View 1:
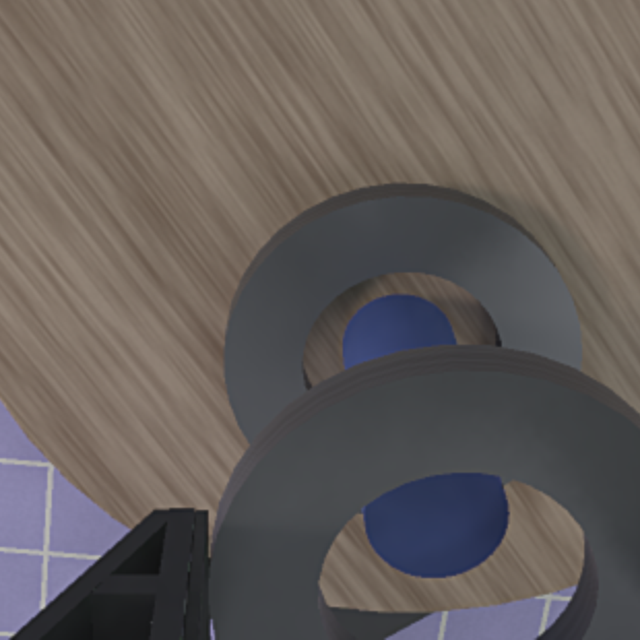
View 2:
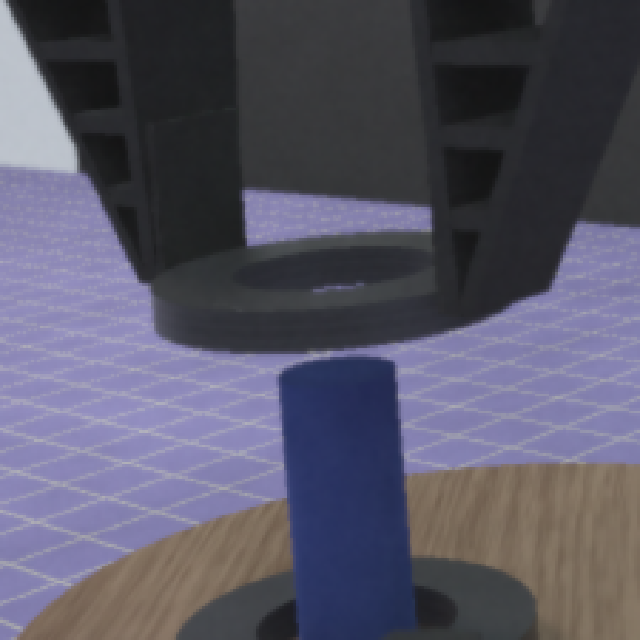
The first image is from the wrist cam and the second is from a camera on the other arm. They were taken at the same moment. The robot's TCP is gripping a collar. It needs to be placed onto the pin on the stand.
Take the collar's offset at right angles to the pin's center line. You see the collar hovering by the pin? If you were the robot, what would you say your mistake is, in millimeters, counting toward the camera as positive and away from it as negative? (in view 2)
-0.7 mm
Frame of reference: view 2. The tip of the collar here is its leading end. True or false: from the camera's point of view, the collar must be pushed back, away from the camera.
False
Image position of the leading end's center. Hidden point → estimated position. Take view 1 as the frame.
(450,558)
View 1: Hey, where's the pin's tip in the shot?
(436,517)
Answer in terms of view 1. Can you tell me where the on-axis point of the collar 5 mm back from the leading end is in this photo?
(457,589)
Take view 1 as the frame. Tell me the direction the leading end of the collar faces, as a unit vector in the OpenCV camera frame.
[0.00, -0.31, 0.95]
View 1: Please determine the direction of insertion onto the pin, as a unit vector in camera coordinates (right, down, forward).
[0.00, -0.31, 0.95]
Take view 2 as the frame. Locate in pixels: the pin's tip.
(336,371)
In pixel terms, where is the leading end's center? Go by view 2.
(338,307)
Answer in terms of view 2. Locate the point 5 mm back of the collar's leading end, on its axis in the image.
(335,271)
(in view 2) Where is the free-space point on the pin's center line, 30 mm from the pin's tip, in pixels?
(319,154)
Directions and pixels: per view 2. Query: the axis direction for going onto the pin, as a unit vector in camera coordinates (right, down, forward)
[0.07, 0.99, 0.09]
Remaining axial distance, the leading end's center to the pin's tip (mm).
8.6 mm
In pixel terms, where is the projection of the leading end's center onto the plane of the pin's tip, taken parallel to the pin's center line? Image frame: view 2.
(343,369)
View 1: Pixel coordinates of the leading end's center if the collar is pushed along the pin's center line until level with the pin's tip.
(438,508)
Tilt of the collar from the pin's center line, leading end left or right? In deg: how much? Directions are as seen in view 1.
0 degrees
